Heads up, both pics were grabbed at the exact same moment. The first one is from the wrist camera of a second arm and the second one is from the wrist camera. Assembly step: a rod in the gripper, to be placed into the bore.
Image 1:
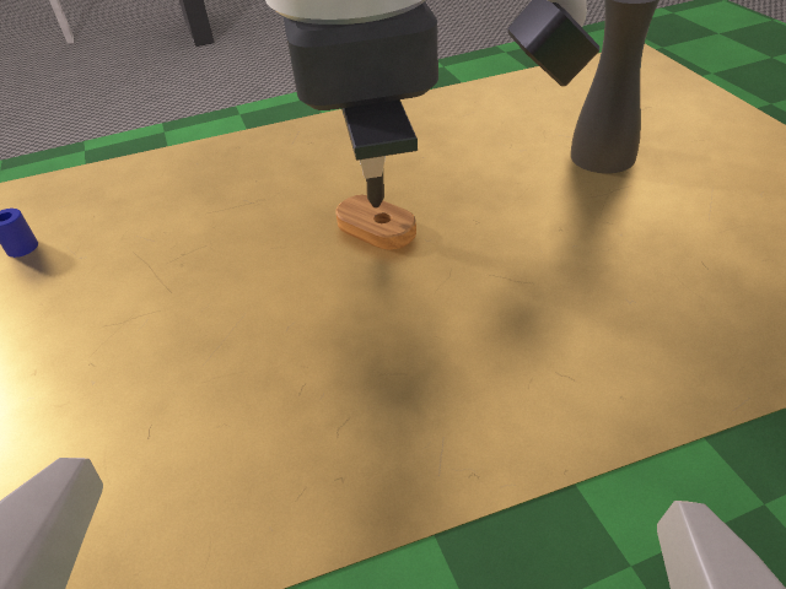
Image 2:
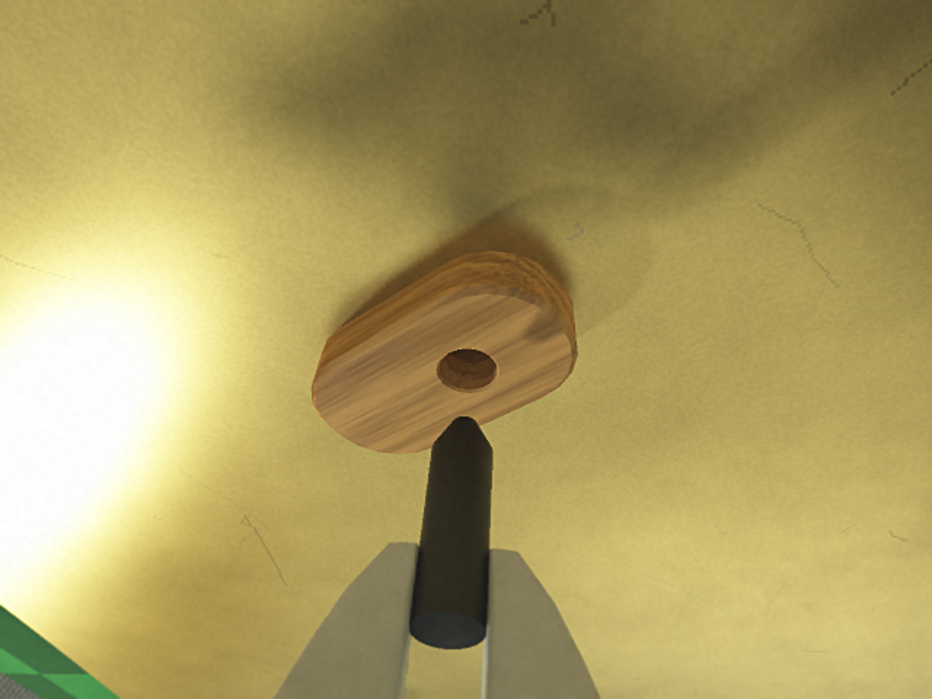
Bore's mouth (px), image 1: [382, 217]
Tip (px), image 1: [376, 205]
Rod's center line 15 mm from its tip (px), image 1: [375, 181]
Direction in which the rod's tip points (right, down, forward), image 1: [0.01, 0.74, 0.67]
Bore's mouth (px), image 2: [468, 371]
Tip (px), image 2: [464, 425]
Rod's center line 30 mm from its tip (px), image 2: [448, 612]
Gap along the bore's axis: 8.5 mm
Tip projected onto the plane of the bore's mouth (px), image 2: [467, 384]
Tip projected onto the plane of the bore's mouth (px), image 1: [377, 218]
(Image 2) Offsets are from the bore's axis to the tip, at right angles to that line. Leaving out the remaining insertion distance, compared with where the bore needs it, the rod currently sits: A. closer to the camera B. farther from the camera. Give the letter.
B
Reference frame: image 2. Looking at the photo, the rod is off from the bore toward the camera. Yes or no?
No
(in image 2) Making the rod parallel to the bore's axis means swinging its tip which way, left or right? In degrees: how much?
Left, 1°
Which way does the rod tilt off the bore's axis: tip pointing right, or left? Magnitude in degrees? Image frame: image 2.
Right, 1°
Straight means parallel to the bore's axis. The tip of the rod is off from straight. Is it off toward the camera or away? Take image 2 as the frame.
away
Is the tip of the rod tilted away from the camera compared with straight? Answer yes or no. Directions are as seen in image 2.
yes
